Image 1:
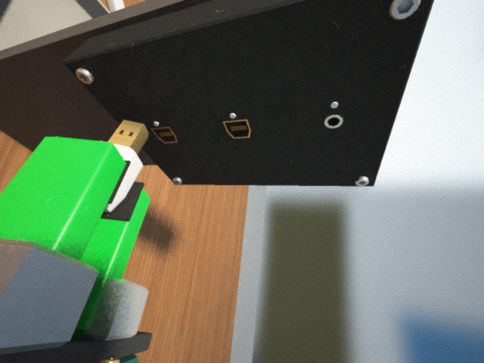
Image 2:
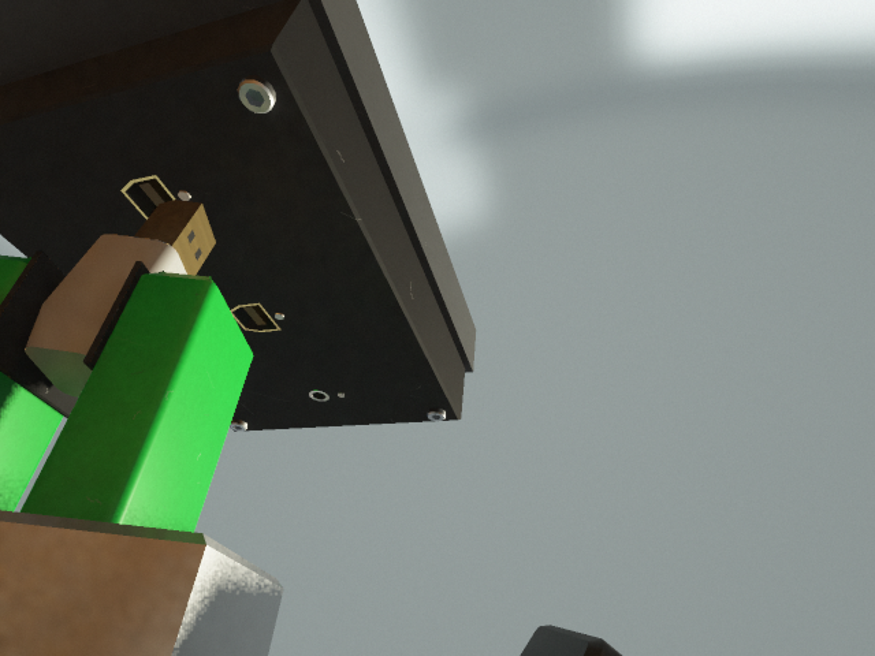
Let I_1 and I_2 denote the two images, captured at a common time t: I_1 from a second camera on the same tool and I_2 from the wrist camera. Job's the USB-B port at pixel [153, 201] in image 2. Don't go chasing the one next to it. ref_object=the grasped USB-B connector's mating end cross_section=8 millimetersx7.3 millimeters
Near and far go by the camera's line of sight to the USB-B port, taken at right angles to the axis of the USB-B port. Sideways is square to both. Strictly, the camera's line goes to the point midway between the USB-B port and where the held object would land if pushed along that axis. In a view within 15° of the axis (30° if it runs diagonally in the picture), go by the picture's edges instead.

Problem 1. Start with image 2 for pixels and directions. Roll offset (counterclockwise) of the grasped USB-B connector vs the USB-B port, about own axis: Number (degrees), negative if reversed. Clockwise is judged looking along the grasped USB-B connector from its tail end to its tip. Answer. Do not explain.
-19
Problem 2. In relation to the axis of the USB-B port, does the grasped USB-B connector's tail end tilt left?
yes
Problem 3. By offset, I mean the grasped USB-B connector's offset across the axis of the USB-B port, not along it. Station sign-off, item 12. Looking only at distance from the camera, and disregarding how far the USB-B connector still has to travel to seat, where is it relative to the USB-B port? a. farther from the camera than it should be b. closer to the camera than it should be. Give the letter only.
b
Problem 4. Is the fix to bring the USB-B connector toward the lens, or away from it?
Away from the lens, 10.3 mm.
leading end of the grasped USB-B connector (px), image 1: (138, 128)
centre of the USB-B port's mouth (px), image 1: (165, 135)
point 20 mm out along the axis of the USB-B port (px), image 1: (145, 172)
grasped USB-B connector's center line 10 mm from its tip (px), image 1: (124, 149)
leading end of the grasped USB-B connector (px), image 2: (188, 219)
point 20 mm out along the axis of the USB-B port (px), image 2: (98, 282)
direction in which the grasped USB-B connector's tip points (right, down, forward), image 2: [0.13, -0.75, 0.65]
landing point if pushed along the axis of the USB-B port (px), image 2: (207, 187)
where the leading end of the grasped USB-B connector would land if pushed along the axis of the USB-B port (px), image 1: (147, 113)
